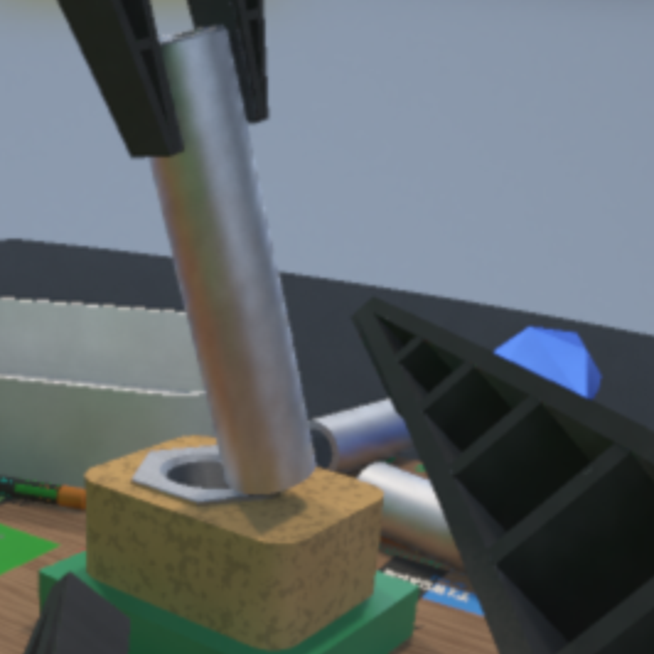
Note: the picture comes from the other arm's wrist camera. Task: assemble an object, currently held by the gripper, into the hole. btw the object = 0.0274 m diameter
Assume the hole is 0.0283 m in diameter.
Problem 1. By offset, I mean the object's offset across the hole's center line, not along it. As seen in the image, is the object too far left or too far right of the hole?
Too far right

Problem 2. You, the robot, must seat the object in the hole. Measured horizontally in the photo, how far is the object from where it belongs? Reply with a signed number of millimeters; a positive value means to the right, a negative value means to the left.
+18 mm

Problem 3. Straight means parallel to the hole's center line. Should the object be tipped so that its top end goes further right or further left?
right

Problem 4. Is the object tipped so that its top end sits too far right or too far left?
left

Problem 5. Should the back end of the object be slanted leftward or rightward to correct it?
It should be slanted rightward.

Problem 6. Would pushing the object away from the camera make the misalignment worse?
No

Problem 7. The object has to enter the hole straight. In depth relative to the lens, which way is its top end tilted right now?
Toward the lens
